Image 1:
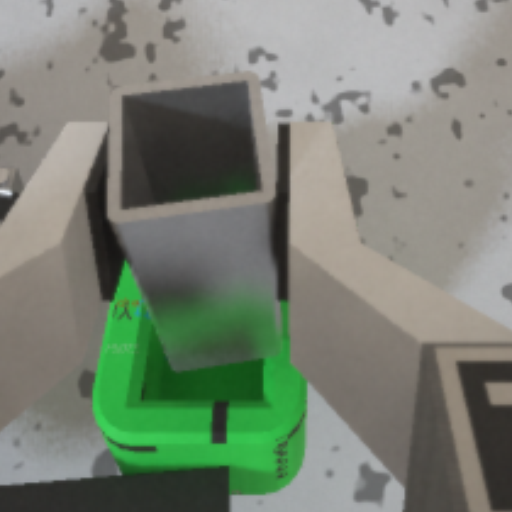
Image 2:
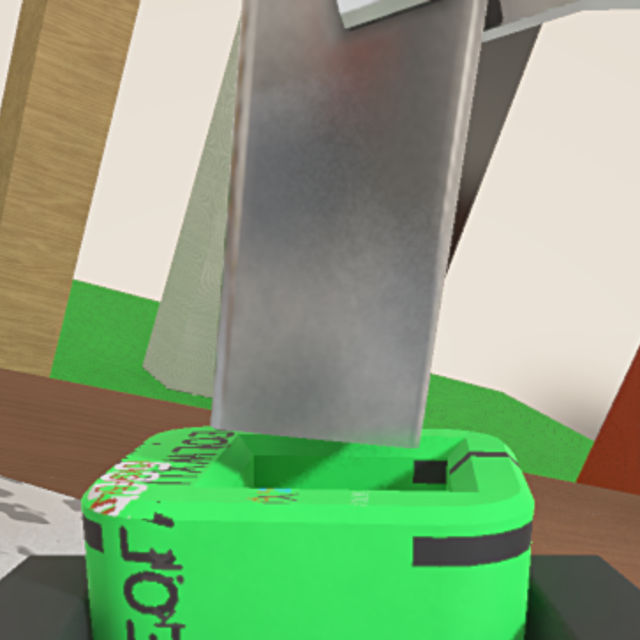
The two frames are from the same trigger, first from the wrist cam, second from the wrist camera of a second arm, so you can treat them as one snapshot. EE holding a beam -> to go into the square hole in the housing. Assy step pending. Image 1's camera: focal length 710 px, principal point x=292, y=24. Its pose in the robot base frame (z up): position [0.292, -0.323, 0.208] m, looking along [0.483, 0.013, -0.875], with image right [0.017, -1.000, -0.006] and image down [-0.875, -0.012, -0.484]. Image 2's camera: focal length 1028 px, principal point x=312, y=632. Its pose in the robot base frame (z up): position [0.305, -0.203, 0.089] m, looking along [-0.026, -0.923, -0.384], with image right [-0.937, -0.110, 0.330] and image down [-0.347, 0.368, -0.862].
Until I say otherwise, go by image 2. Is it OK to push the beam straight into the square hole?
No. Tilt the beam's tail end 7° to the left, pivoting on its tip. Twist it 9° clockwise, as seen from its tail end. Shift the beam 0.33 cm to the right and 0.34 cm nearer to the camera. Then push it straight in.

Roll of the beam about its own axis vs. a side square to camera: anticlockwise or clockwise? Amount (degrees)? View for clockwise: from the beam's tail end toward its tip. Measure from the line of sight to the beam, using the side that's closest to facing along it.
4° anticlockwise

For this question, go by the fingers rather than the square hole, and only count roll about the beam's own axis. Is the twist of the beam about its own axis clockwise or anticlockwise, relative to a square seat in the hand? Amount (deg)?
9° anticlockwise
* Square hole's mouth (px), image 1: x=206, y=335
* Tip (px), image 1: x=222, y=307
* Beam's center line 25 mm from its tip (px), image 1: x=211, y=249
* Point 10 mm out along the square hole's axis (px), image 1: x=201, y=309
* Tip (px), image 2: x=311, y=418
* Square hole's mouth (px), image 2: x=343, y=459
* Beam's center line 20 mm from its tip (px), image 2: x=334, y=209
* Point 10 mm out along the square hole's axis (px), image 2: x=344, y=357
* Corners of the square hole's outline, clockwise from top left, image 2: x=253, y=437, x=448, y=440, x=455, y=486, x=218, y=482
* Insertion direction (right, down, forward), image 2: [0.00, 0.93, 0.37]
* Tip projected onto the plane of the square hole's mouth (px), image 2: x=311, y=452
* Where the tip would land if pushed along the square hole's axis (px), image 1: x=224, y=316
